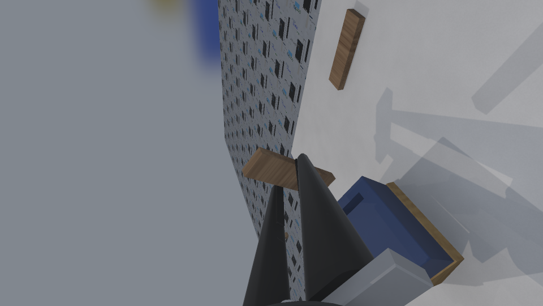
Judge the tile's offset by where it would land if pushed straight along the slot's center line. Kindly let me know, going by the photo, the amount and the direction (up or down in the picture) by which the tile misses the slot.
Up, 8.3 mm

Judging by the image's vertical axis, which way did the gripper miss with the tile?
Up

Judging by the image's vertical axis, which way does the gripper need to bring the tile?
Down

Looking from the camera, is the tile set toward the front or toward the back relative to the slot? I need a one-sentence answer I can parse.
It is set toward the back.

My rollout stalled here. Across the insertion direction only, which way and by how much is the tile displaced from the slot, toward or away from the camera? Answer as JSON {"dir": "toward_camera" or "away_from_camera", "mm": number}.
{"dir": "away_from_camera", "mm": 12.9}

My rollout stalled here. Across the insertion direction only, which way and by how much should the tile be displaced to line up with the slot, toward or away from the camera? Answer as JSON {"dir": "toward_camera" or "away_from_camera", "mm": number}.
{"dir": "toward_camera", "mm": 12.9}
